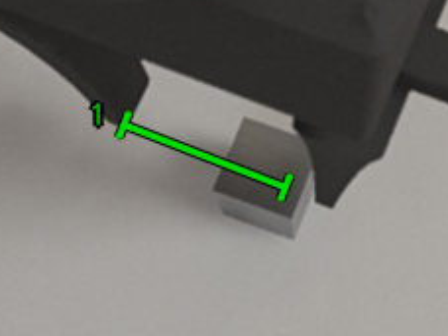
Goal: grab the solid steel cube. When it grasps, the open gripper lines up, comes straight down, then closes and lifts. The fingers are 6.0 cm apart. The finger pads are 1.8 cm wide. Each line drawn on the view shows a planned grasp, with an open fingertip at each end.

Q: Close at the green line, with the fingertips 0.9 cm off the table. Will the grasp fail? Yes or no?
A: Yes
